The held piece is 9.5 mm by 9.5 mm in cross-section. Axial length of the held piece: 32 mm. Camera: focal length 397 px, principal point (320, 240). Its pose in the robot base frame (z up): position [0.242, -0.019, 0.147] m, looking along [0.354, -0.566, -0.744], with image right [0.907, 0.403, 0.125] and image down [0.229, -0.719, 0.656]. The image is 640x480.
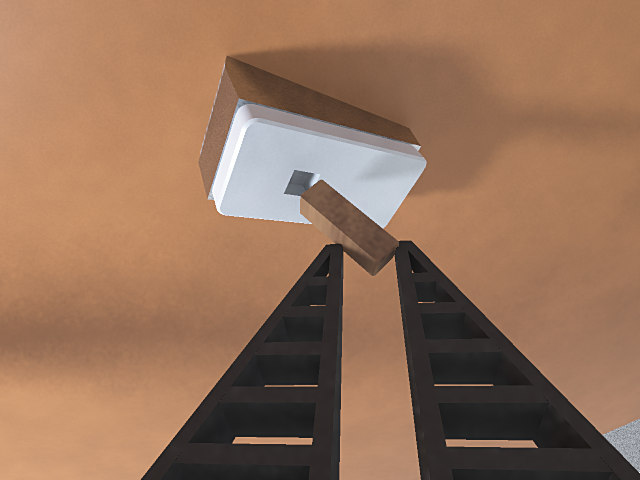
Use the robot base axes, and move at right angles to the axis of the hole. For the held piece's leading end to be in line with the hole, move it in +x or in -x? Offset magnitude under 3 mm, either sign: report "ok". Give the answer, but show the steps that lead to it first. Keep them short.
Move right ≈ -0.5 mm, along [0.69, 0.70, -0.17]
Move away from the camera ≈ 0.6 mm, along [0.68, -0.71, -0.17]
x: -0.5 × 0.69 + 0.6 × 0.68 = 0.1 mm
=> ok
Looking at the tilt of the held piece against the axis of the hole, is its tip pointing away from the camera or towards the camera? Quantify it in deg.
towards, 21°
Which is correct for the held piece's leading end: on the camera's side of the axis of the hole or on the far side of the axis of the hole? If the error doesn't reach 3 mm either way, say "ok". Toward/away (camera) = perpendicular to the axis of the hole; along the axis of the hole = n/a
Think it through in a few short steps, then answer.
Tip at (309, 195), hole at (302, 184)
Gap along the axis ≈ 7.0 mm
Pushed straight in, it lands at (302, 182)
Its miss has a component of 1.3 px towards the camera
Scale that way ≈ 2.26 px/mm
Offset = 1.3 / 2.26 = 0.6 mm
=> ok
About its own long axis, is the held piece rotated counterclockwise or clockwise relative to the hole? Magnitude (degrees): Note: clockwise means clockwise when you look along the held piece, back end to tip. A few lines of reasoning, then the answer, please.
Across its tip, its midline runs from (300, 202) to (318, 188)
Matched to the hole, that would run from (301, 198) to (317, 193)
So it's rolled about 30° counterclockwise
=> counterclockwise, 30°
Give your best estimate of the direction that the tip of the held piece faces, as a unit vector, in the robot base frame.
[-0.68, -0.01, -0.73]
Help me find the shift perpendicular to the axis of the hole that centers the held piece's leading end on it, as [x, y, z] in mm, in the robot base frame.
[0.1, -0.8, 0.0]
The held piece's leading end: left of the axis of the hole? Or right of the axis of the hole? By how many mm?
right, 0.5 mm
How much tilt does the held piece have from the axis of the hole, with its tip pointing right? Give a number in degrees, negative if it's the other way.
-21
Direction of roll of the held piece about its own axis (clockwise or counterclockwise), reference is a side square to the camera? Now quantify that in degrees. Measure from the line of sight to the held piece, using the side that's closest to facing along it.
clockwise, 28°
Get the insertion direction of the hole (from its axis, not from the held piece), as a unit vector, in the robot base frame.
[-0.24, 0.00, -0.97]
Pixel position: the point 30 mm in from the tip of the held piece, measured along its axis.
(380, 255)
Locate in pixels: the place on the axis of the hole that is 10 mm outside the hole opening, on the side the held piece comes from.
(311, 203)
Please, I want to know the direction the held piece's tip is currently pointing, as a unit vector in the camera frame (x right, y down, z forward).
[-0.71, -0.63, 0.31]
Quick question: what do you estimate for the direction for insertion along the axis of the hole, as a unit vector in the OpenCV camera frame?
[-0.34, -0.69, 0.64]
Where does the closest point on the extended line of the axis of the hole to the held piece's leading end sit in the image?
(308, 197)
